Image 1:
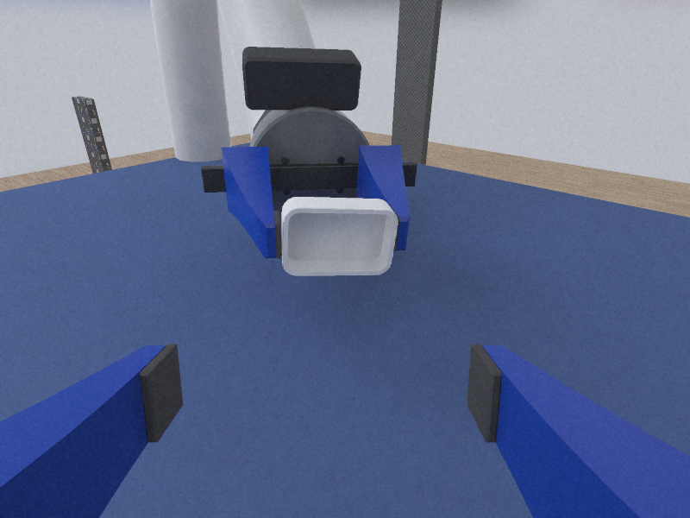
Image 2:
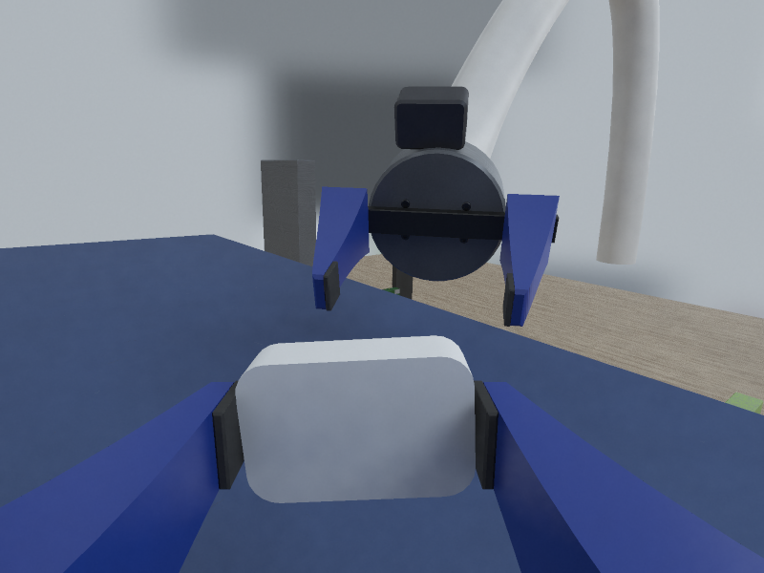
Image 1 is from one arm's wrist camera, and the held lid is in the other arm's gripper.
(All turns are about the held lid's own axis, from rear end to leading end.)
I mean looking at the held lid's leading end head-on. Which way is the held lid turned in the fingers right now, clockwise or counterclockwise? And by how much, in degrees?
Clockwise, 3°

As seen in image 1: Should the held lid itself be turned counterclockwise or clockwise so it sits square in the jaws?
Counterclockwise

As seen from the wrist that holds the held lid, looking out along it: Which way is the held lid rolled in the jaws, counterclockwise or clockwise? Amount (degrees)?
Counterclockwise, 3°
